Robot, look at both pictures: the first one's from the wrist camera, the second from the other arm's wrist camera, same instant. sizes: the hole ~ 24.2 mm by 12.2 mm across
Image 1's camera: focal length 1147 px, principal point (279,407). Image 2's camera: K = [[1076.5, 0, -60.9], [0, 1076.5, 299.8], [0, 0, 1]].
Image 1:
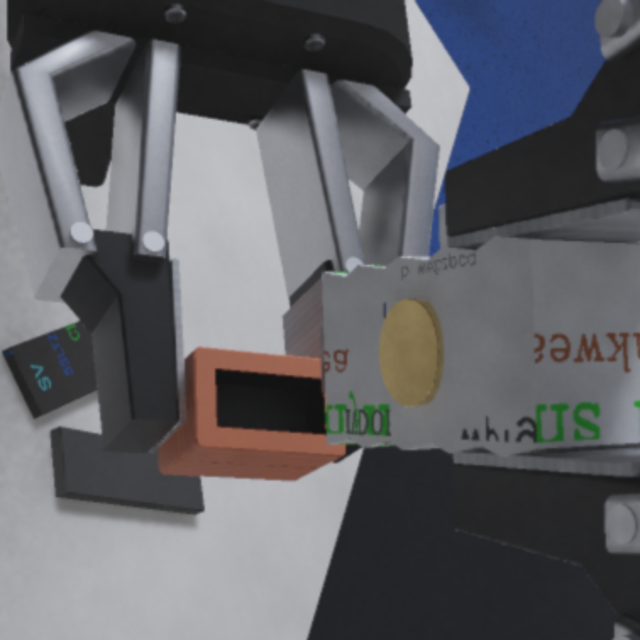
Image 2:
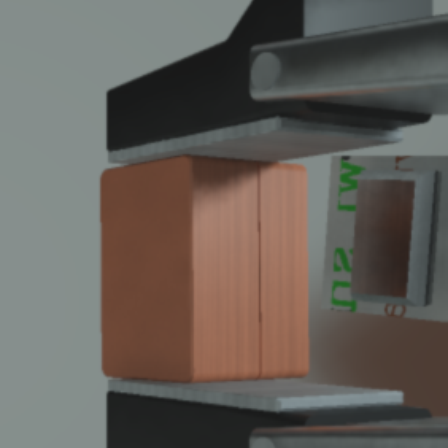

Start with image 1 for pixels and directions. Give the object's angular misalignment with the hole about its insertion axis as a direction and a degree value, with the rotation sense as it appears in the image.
anticlockwise 7 deg
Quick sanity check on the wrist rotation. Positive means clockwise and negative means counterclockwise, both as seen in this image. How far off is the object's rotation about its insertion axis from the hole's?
-7°
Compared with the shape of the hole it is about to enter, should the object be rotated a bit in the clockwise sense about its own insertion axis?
Yes
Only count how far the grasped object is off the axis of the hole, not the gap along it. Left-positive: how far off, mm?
-6.6 mm
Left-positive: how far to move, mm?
6.6 mm
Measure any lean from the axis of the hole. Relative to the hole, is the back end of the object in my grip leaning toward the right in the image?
Yes
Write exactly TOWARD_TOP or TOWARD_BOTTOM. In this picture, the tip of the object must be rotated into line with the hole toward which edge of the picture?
TOWARD_BOTTOM
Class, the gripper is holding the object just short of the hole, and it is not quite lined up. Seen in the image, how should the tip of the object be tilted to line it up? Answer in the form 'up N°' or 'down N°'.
down 15°
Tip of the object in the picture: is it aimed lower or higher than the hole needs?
higher
